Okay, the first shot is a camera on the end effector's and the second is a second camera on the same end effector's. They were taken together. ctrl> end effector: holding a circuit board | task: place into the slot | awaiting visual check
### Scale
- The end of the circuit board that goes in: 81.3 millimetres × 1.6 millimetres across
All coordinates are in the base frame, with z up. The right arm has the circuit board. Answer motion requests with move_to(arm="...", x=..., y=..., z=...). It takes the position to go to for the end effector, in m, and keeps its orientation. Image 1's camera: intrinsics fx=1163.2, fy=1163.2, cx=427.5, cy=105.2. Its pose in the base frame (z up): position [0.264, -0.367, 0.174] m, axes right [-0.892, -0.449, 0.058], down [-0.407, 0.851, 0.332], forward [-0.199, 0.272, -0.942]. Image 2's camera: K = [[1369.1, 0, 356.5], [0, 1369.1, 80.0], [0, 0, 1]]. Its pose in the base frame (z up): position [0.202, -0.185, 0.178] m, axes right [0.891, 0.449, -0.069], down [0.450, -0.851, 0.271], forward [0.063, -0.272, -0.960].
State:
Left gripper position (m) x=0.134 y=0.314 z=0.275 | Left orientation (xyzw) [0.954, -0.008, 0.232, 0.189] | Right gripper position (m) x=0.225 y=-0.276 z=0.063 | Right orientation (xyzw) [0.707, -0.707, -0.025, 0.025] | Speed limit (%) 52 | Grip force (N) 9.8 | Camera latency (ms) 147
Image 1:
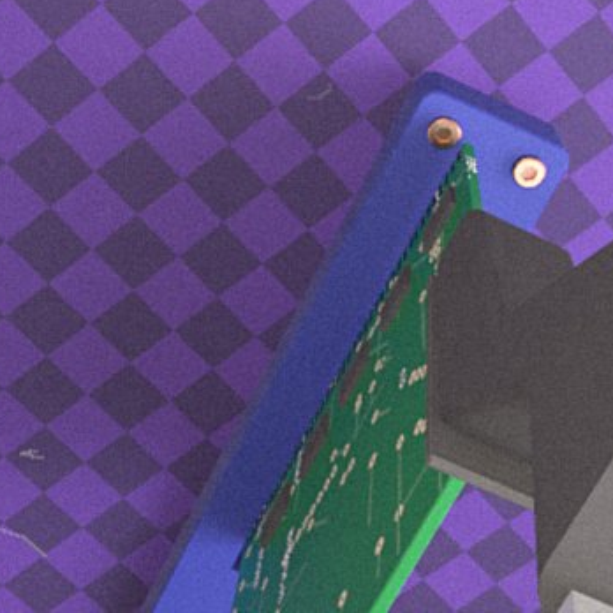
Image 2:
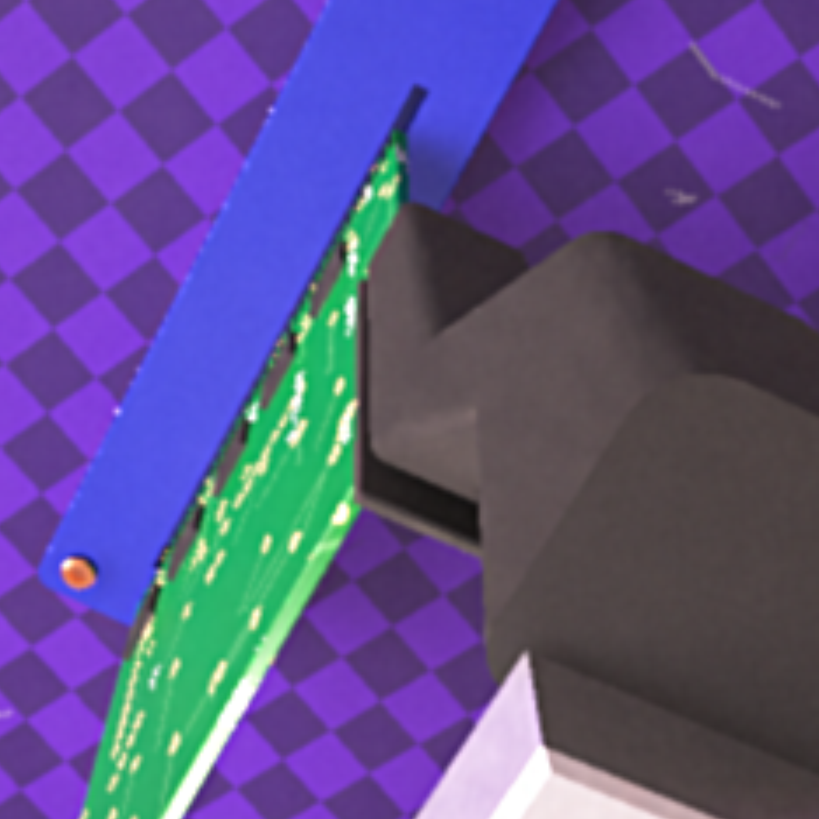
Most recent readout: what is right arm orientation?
[0.707, -0.707, -0.025, 0.025]
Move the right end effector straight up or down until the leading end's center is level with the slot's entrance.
move_to(arm="right", x=0.225, y=-0.276, z=0.062)
